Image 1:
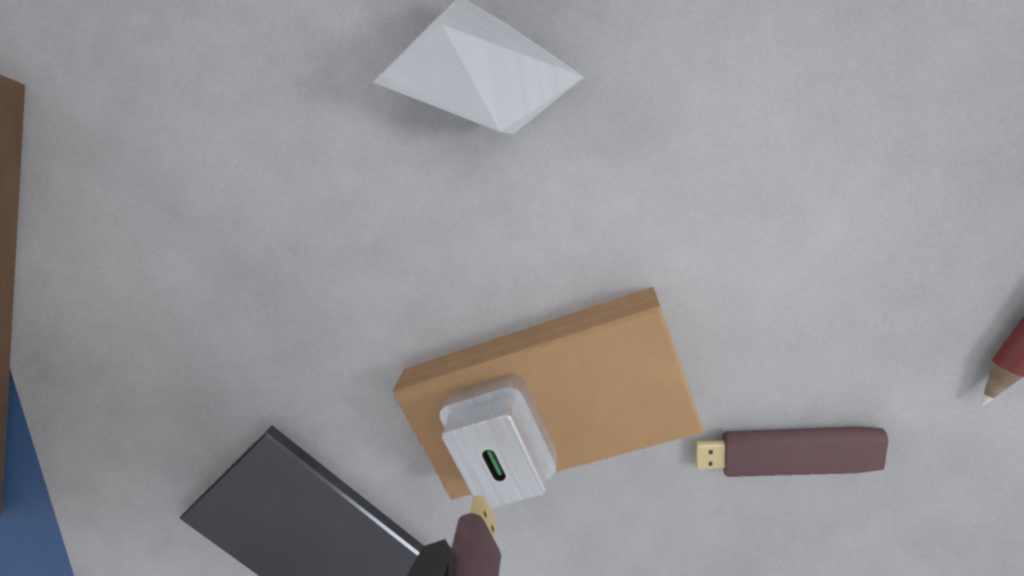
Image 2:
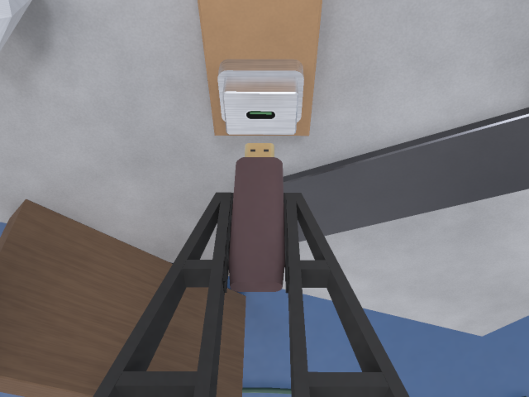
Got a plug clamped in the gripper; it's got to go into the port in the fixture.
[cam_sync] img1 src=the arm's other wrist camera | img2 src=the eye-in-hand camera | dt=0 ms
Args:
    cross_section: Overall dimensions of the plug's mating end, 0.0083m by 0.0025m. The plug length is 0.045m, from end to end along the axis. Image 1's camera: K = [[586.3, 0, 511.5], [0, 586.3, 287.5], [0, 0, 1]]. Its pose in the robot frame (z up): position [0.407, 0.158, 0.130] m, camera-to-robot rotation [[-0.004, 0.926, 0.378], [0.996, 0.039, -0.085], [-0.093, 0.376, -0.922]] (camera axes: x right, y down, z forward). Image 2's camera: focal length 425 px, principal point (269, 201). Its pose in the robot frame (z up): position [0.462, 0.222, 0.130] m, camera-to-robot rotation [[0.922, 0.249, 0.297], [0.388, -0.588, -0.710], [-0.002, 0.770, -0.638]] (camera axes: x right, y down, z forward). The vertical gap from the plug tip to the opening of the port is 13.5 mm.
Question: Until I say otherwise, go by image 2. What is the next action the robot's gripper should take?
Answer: It's lined up and straight, so push it straight in.
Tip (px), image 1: (485, 510)
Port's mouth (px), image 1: (494, 465)
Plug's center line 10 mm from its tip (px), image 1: (477, 550)
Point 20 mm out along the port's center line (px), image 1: (481, 535)
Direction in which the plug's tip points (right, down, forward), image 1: [0.09, -0.38, 0.92]
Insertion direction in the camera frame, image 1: [0.09, -0.38, 0.92]
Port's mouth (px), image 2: (260, 115)
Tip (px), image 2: (259, 145)
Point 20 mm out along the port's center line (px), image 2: (259, 161)
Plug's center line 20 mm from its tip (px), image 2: (258, 199)
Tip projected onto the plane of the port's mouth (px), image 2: (260, 115)
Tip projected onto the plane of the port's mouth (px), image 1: (493, 465)
